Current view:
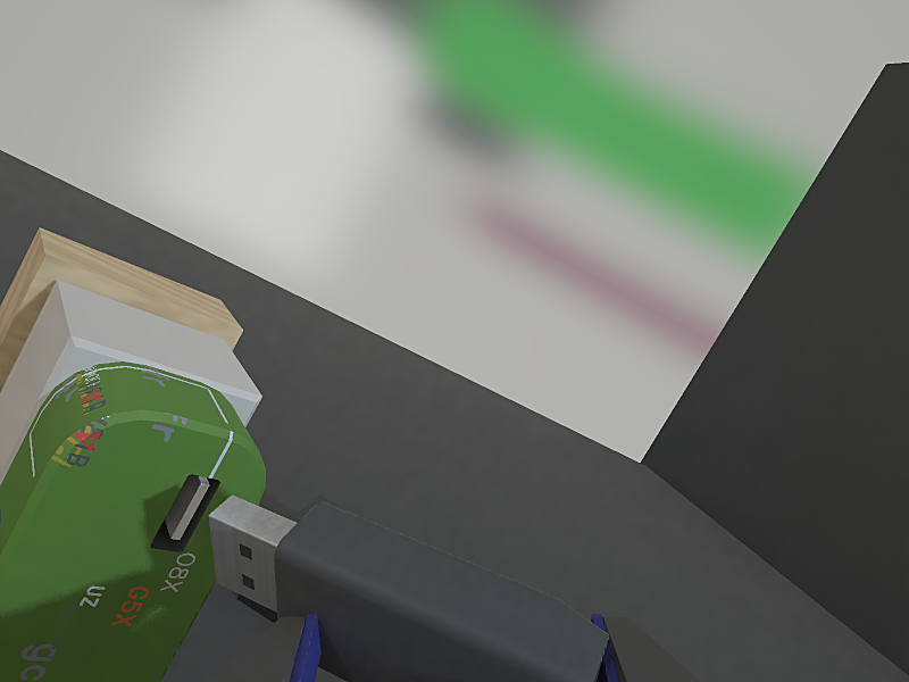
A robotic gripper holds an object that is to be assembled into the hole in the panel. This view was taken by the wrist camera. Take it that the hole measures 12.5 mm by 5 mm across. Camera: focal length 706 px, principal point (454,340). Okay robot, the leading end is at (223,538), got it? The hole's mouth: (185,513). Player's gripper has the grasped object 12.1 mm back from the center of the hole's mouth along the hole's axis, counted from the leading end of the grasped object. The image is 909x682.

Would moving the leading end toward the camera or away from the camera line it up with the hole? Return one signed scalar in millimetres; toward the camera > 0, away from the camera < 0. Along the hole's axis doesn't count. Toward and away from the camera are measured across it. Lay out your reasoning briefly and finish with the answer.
Leading end at (223,538), hole at (185,513)
Gap along the axis ≈ 12.1 mm
Pushed straight in, it lands at (201,488)
Its miss has a component of 17.3 px toward the camera
Scale that way ≈ 5.6 px/mm
Offset = 17.3 / 5.6 = 3.1 mm
Answer: -3.1
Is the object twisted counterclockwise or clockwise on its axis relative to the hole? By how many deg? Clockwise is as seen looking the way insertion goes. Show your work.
Across its leading end, its midline runs from (211,550) to (235,528)
Matched to the hole, that would run from (212,541) to (233,536)
So it's rolled about 34° counterclockwise
Answer: counterclockwise, 34°
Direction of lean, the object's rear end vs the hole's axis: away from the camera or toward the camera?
away
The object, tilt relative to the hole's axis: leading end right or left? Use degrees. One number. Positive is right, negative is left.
-33
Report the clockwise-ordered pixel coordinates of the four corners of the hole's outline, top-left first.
(189,473), (221,480), (182,552), (148,547)
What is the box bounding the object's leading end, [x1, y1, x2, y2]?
[206, 493, 238, 583]
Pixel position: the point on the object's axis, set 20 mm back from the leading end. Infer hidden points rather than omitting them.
(354,599)
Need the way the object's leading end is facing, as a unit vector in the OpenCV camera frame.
[-0.90, -0.27, 0.34]
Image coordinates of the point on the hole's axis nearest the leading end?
(205,567)
